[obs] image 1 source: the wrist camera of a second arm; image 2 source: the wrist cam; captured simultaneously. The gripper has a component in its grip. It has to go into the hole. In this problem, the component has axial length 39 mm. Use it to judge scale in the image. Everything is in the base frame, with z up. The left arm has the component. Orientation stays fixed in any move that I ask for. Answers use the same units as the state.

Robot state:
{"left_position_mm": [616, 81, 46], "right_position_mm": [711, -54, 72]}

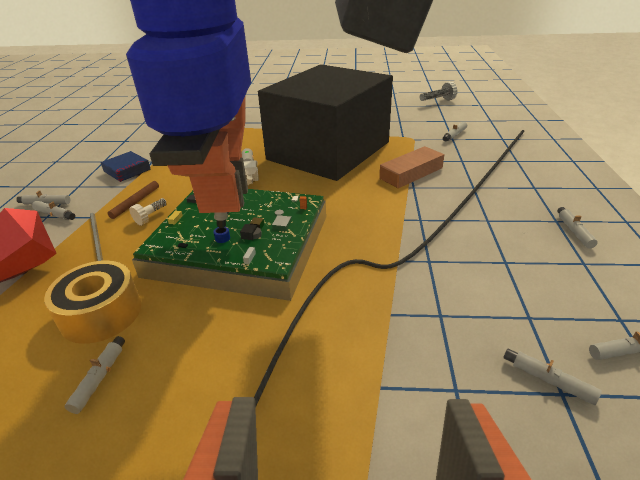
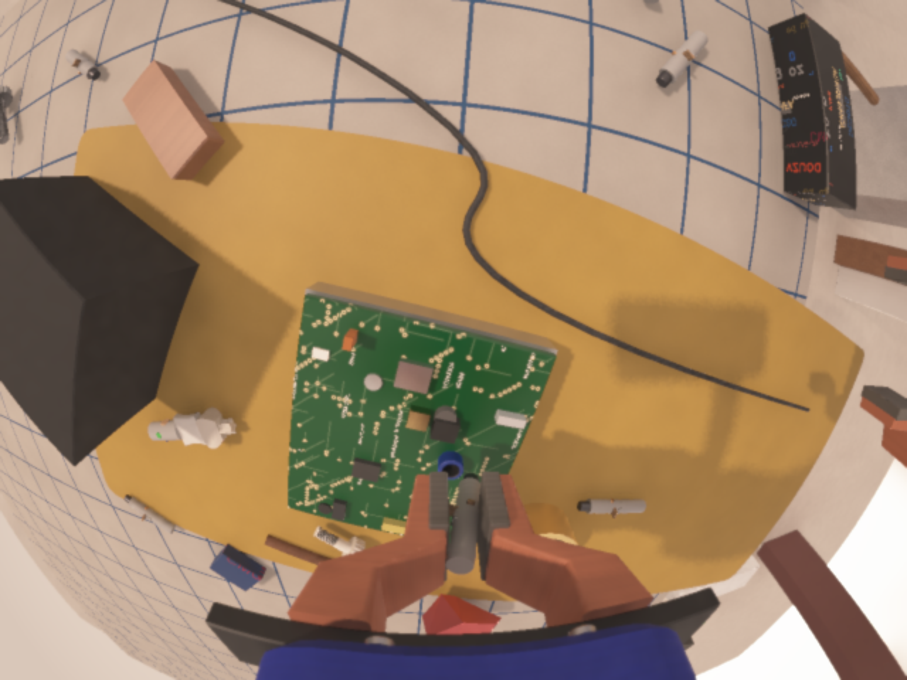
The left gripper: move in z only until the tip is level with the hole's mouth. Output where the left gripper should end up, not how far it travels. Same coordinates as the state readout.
[616, 81, 39]
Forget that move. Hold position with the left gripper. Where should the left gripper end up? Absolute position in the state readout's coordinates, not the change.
[616, 81, 46]
